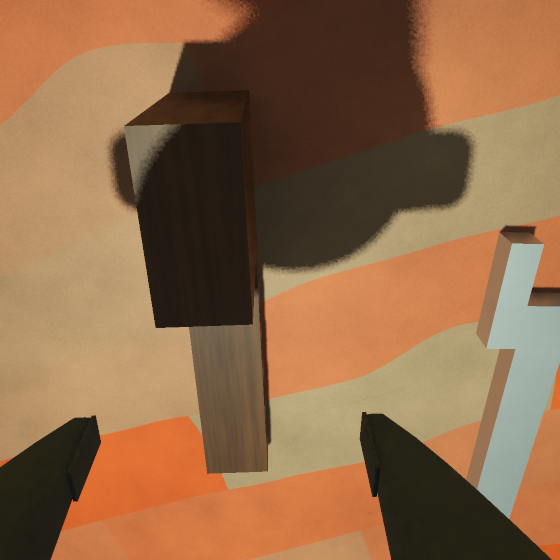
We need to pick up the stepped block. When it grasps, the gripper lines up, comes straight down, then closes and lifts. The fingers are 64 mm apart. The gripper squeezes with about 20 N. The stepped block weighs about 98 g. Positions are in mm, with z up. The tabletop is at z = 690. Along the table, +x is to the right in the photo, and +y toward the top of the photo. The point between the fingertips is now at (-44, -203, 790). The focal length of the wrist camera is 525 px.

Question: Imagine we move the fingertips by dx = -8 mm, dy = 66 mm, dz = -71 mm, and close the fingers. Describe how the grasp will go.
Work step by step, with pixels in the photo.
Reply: Open fingertips: (105, 103) and (311, 102)
Their height above the table: 28 mm
Way in: clear.
The fingers overlap it by 38 mm from their tips.
Width at the pads: 28 mm
Once gripped, the pads press on it head-on.
Weight: about 98 g
Center of mass: (216, 263), 56 mm horizontally from the middle of where it's gripped
The pads can hold that.
Answer: It's held firmly, and lifts cleanly.
